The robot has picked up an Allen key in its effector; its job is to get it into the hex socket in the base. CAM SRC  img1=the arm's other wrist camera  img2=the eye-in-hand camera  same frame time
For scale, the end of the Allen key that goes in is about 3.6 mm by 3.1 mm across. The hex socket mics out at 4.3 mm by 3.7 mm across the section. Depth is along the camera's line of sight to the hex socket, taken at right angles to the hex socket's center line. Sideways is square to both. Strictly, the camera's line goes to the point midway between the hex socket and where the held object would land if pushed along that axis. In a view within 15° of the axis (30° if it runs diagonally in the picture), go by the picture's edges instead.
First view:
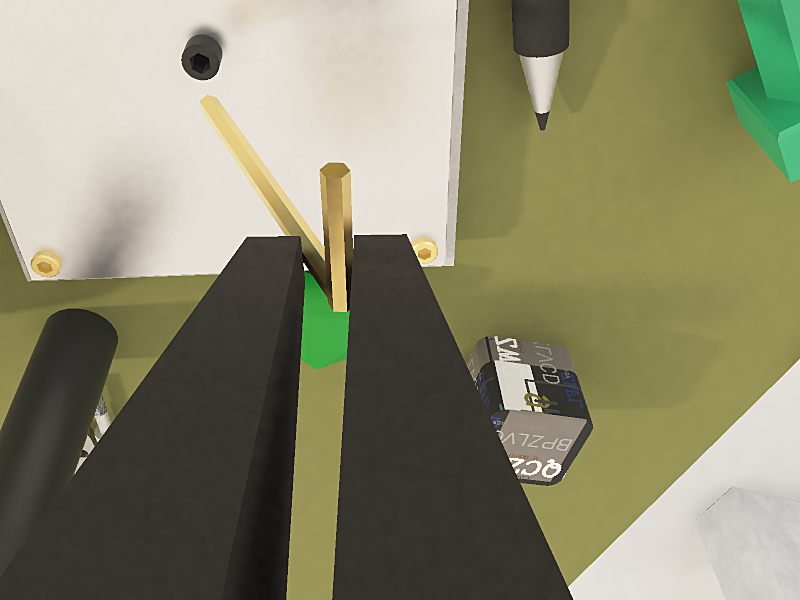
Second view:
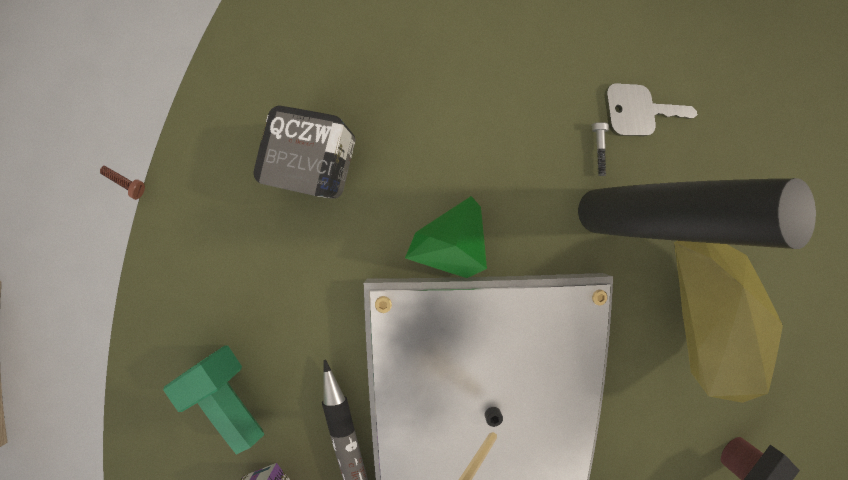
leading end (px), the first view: [208, 103]
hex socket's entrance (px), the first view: [200, 63]
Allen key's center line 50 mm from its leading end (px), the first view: [322, 267]
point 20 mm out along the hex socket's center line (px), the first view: [184, 111]
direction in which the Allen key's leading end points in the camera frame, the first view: [-0.47, -0.61, 0.63]
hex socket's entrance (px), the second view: [494, 419]
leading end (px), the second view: [493, 435]
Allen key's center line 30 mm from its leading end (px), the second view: [468, 474]
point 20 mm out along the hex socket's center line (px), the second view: [503, 444]
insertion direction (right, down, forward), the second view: [-0.02, -0.08, 1.00]
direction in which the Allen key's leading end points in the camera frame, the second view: [0.40, -0.02, 0.92]
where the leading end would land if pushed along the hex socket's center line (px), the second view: [487, 418]
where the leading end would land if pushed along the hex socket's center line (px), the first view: [218, 68]
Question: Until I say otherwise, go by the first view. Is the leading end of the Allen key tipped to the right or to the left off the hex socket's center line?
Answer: left
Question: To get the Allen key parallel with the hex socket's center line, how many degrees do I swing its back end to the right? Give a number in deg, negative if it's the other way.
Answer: -23.9
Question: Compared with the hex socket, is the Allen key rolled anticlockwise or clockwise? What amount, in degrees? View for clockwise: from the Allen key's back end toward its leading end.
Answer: 0.0°
